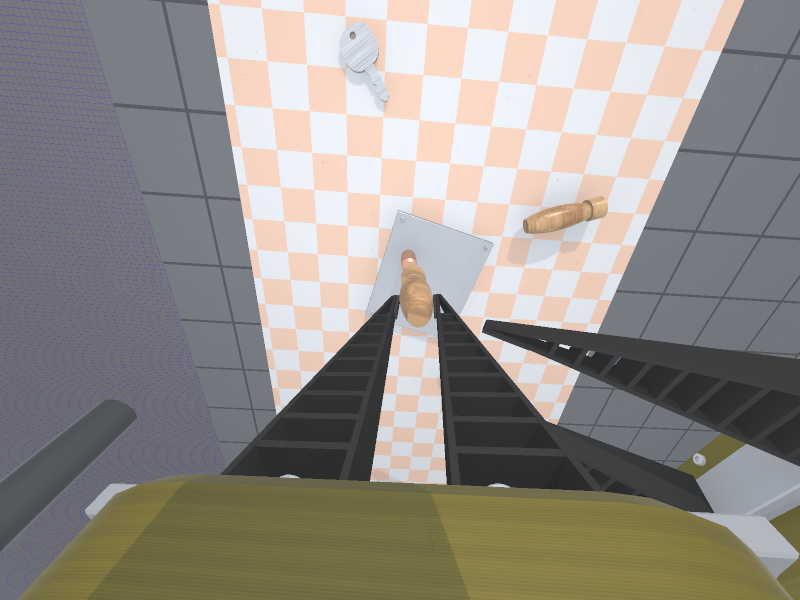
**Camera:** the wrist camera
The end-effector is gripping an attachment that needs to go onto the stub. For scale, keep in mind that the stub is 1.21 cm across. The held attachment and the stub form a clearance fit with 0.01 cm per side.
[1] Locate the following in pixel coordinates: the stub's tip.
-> (409, 266)
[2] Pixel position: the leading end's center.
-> (413, 276)
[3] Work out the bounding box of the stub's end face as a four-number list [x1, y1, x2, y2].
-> [403, 261, 414, 271]
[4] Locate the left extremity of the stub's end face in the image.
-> (403, 267)
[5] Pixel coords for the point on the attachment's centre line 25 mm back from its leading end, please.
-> (415, 291)
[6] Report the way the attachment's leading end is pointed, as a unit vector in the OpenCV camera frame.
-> [-0.01, -0.43, 0.90]
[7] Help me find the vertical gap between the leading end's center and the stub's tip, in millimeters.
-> 21.4
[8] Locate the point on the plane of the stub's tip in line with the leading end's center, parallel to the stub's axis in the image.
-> (411, 266)
